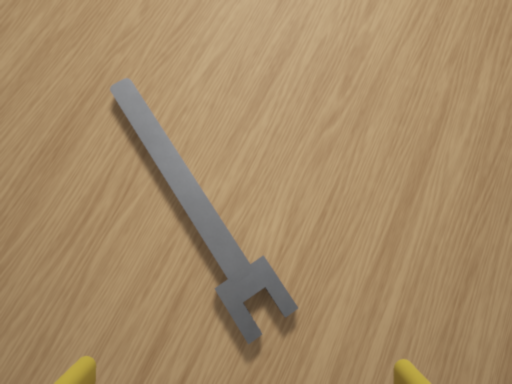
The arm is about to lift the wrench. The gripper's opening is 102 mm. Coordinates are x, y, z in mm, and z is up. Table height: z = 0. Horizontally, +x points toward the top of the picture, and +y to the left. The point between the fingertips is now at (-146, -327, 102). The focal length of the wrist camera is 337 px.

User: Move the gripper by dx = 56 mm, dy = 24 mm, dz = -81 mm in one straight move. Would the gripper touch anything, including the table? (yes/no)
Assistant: no
